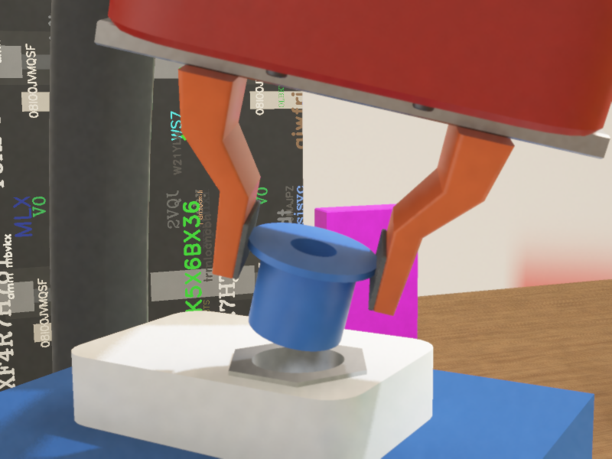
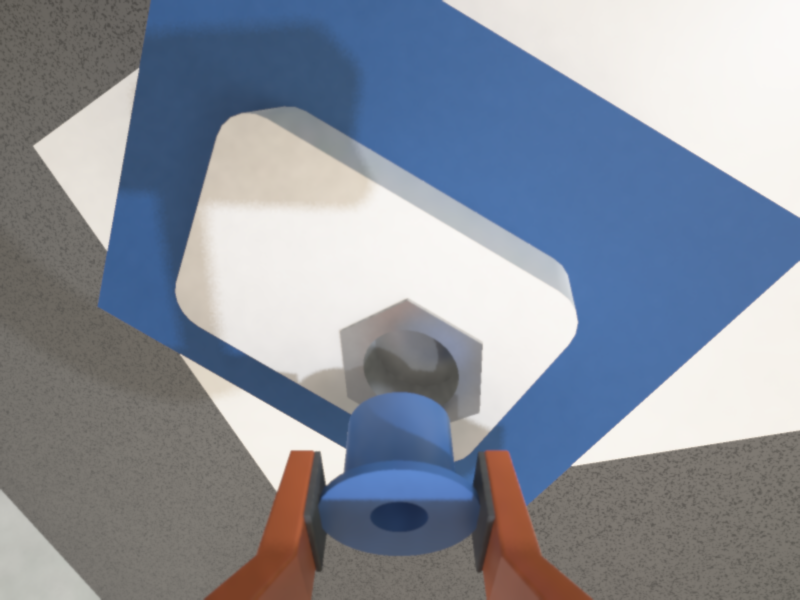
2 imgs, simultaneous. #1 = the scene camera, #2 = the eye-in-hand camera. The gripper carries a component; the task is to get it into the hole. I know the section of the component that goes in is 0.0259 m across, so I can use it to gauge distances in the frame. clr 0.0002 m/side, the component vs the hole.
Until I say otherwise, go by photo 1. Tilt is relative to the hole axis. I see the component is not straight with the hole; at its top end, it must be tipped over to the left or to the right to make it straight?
It must be tipped to the left.

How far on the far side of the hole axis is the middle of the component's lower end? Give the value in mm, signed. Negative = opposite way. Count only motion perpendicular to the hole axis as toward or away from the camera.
-9

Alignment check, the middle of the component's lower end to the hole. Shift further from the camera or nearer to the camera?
Further

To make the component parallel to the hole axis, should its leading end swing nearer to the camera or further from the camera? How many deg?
11° nearer

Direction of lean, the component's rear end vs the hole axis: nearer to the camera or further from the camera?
Nearer

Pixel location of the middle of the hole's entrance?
[298, 359]

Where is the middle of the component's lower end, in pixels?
[295, 328]

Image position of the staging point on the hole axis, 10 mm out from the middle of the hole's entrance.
[297, 324]

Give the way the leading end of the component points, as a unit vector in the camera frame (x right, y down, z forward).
[-0.21, 0.93, 0.31]

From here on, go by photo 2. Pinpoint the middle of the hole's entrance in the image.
[410, 372]

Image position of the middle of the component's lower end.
[399, 427]

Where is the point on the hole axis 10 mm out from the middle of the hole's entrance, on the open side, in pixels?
[401, 395]

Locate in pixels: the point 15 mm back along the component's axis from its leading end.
[399, 480]

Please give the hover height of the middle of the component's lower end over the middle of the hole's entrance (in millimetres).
11

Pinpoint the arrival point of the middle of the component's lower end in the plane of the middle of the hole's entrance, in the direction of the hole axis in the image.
[408, 399]

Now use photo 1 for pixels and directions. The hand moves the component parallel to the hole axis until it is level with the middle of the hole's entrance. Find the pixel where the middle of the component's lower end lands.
[295, 368]

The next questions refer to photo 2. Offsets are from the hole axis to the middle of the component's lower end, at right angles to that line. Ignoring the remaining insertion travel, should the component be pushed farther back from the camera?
No.

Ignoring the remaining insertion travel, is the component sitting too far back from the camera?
Yes.
